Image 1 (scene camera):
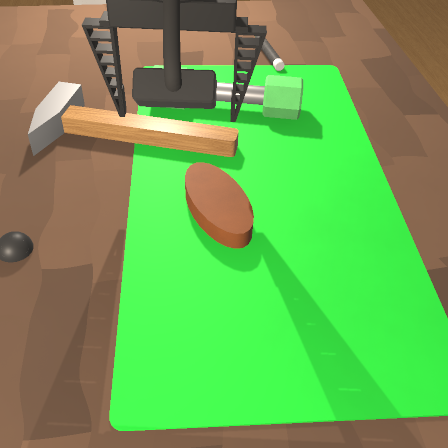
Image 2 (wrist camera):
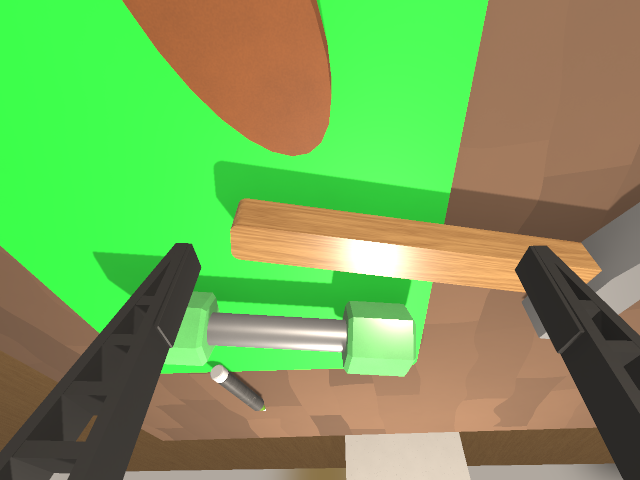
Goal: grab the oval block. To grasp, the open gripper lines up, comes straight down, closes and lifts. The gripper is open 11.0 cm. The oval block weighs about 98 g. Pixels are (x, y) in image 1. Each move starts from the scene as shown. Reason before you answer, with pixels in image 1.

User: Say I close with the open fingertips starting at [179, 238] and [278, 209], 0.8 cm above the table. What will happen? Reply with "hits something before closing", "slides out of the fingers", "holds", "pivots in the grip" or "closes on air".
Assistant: Way in: clear.
The fingers overlap it by 1.2 cm from their tips.
Width at the pads: 5.0 cm
Once gripped, the pads press on it about 10° from head-on.
Weight: about 98 g
Center of mass: [217, 203], 3.1 cm horizontally from the middle of where it's gripped
The pads can hold that.
Answer: holds

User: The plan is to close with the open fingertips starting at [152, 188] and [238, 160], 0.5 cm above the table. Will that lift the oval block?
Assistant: Way in: clear.
The fingers overlap it by 1.6 cm from their tips.
They only catch its edge, so the first finger pushes it aside.
Answer: No.

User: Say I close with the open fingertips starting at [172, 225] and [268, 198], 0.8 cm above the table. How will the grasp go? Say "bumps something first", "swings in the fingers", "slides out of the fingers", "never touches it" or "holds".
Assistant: Way in: clear.
The fingers overlap it by 1.3 cm from their tips.
Width at the pads: 5.4 cm
Once gripped, the pads press on it head-on.
Weight: about 98 g
Center of mass: [217, 203], 1.1 cm horizontally from the middle of where it's gripped
The pads can hold that.
Answer: holds

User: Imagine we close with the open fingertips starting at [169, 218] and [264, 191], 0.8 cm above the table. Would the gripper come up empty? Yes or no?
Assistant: Way in: clear.
The fingers overlap it by 1.3 cm from their tips.
Width at the pads: 5.5 cm
Once gripped, the pads press on it head-on.
Weight: about 98 g
Center of mass: [217, 203], 0.0 cm horizontally from the middle of where it's gripped
The pads can hold that.
Answer: No

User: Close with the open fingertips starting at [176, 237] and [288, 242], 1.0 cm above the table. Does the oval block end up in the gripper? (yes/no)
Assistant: Way in: clear.
The fingers overlap it by 1.1 cm from their tips.
They meet a corner or a slope.
That's too steep for friction to hold.
Answer: no
